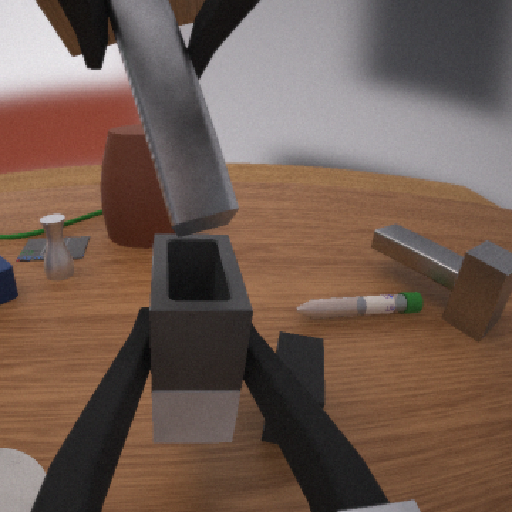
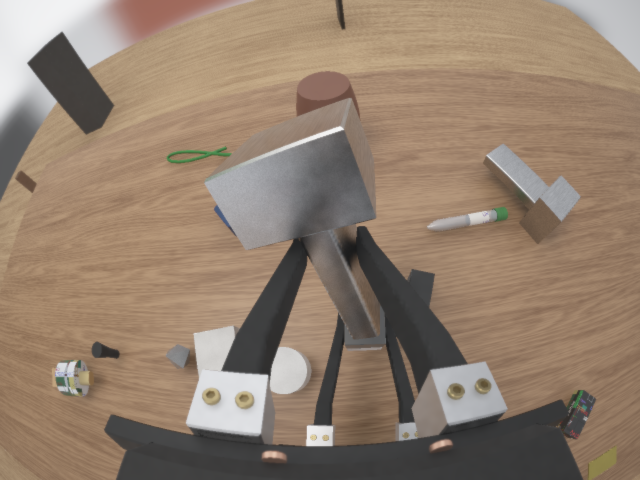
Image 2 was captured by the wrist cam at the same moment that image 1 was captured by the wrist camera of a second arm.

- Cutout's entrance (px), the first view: (195, 265)
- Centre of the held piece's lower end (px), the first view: (204, 224)
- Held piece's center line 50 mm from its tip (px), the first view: (156, 70)
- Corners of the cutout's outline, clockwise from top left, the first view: (167, 239), (216, 239), (232, 299), (168, 299)
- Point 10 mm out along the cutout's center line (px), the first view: (197, 235)
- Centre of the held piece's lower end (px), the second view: (367, 311)
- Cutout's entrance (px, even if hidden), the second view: (364, 307)
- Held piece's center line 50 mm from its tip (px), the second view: (340, 251)
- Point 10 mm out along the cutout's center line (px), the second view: (364, 304)
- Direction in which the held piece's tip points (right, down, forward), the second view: [0.38, 0.78, 0.50]
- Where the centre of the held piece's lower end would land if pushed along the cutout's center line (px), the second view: (366, 316)
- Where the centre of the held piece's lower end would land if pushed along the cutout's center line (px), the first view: (201, 274)
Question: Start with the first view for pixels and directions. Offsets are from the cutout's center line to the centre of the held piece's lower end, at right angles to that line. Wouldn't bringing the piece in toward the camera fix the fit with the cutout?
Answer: No
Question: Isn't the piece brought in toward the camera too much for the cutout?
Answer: Yes
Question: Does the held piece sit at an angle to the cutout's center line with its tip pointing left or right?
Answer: Right
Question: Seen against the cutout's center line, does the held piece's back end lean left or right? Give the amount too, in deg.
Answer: Left, 18.0°
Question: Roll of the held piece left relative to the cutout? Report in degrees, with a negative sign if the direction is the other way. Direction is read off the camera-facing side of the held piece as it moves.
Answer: 0.7
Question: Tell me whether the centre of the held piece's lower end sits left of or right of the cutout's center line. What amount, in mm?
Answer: Right, 1.9 mm
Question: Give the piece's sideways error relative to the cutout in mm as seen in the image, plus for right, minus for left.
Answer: +1.9 mm
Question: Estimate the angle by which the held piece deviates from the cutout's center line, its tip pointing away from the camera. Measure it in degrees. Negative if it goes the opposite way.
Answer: -27.4
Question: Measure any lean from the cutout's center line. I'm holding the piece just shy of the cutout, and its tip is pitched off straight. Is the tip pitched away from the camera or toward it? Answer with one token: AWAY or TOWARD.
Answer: TOWARD
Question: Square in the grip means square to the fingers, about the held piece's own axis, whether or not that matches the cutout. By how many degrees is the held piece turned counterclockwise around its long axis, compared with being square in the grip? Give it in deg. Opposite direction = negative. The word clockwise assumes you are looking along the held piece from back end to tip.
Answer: -9.9
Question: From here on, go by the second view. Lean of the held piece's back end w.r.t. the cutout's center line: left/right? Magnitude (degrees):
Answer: Left, 15.2°
